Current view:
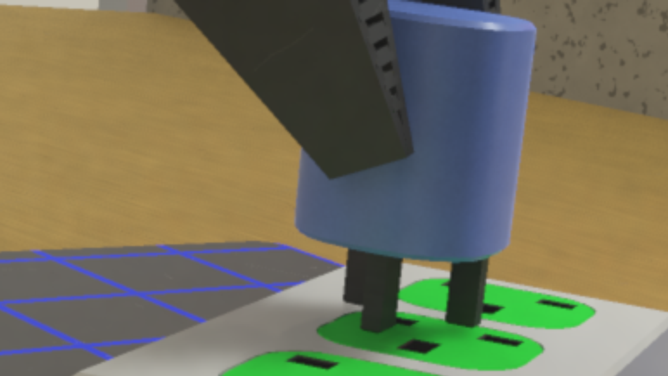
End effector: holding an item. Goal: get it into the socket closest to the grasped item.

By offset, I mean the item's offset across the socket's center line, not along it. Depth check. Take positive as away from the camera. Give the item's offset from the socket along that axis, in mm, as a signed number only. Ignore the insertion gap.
+5
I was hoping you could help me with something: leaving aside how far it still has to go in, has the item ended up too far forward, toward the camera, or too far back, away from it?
back
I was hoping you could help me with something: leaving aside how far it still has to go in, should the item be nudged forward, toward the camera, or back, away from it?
forward
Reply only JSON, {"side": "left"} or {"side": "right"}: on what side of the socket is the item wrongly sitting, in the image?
{"side": "left"}
